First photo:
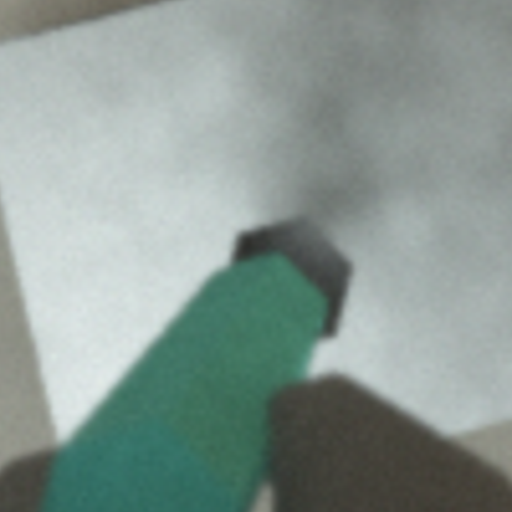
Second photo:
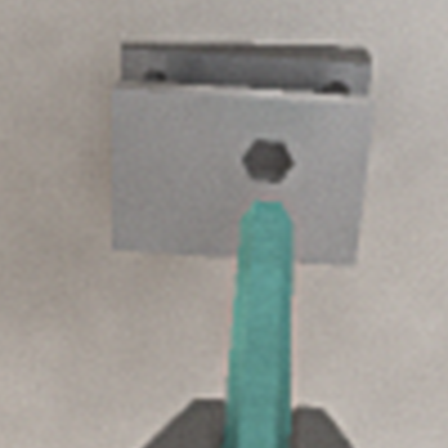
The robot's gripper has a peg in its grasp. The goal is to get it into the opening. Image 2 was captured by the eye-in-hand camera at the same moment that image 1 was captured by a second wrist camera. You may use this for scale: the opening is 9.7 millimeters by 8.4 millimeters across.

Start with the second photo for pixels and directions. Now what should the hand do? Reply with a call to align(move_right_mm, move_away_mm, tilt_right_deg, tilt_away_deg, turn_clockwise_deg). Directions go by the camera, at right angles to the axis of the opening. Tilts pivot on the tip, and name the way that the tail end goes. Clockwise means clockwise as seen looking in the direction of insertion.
align(-0.2, -0.1, 0, 0, 0)
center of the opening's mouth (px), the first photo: [286, 284]
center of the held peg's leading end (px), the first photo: [262, 319]
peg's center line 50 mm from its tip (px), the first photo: [189, 440]
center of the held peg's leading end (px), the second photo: [266, 220]
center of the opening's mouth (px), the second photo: [267, 161]
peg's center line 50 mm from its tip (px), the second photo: [257, 421]
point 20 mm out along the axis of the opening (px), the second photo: [265, 216]
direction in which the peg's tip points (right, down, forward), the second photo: [0.09, -0.56, 0.82]
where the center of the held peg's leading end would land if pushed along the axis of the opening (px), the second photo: [268, 161]
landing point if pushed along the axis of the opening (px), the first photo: [283, 284]
